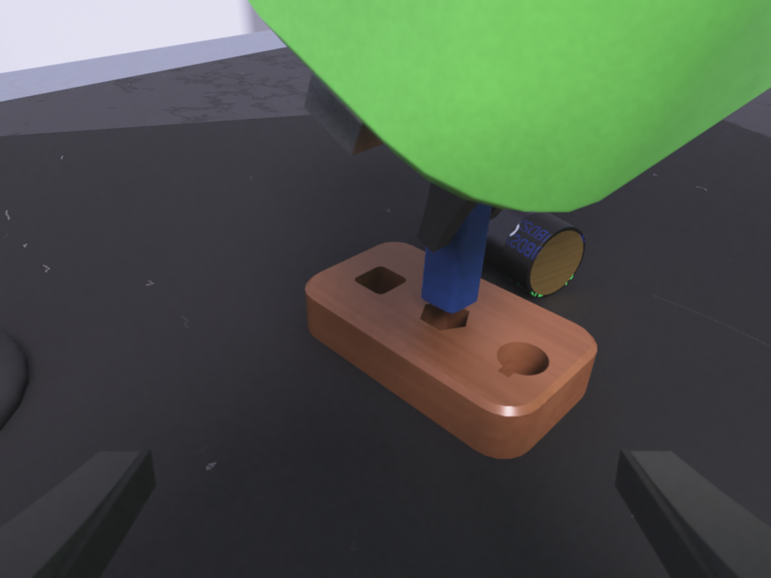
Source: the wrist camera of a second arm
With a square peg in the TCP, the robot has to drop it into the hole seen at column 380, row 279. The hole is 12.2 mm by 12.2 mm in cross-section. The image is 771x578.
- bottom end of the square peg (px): x=448, y=300
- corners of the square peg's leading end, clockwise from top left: x=421, y=299, x=446, y=287, x=475, y=301, x=451, y=314
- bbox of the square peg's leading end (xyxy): [421, 287, 475, 314]
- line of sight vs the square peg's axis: 61°
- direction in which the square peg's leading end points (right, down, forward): [-0.06, 0.88, 0.48]
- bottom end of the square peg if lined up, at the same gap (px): x=380, y=267
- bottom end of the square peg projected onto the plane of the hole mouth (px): x=447, y=313

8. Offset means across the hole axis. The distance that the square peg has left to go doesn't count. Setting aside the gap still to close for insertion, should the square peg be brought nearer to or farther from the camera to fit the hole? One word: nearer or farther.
farther

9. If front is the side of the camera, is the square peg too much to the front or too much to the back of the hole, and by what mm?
Too much to the front, 15.7 mm.

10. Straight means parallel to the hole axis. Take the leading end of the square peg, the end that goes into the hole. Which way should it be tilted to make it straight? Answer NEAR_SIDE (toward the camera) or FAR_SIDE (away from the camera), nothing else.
FAR_SIDE

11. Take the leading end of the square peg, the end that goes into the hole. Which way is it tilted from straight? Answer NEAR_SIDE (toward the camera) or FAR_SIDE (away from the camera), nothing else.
NEAR_SIDE

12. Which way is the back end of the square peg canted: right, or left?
It's canted right.

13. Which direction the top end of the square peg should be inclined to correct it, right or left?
It should be inclined to the left.

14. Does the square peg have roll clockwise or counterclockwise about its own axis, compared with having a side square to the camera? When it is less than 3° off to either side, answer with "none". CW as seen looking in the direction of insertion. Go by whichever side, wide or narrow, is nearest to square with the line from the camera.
clockwise
